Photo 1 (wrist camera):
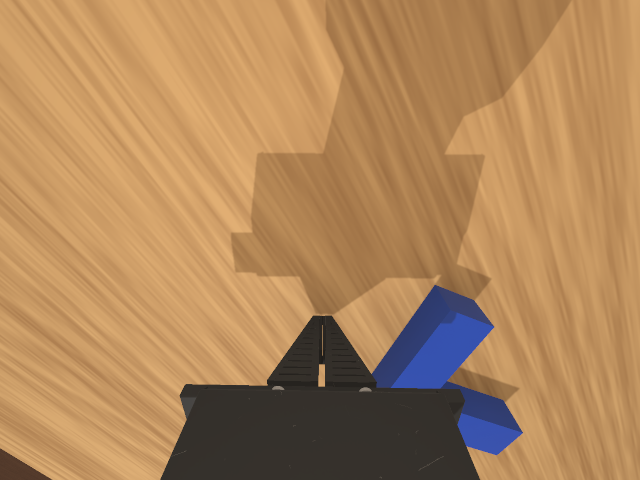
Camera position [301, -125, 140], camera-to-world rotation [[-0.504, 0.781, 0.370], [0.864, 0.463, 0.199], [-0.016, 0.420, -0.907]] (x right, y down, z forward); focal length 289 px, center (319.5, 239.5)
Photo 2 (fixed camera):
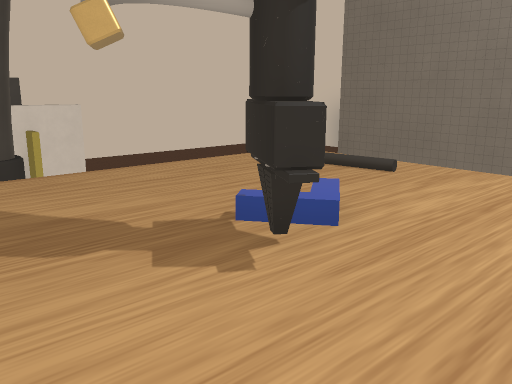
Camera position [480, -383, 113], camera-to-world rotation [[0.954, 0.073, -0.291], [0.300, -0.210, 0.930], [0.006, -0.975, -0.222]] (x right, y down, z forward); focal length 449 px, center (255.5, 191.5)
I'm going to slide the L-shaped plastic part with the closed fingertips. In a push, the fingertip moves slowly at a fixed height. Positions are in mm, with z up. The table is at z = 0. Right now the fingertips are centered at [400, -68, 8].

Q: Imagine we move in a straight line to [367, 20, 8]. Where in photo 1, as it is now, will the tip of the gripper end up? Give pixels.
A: [476, 345]

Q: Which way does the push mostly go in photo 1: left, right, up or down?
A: right

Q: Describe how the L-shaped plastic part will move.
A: It slides, and turns clockwise by about 40° (seen from above).

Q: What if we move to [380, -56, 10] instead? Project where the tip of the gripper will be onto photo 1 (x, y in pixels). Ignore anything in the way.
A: [359, 309]

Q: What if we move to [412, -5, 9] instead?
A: [398, 377]
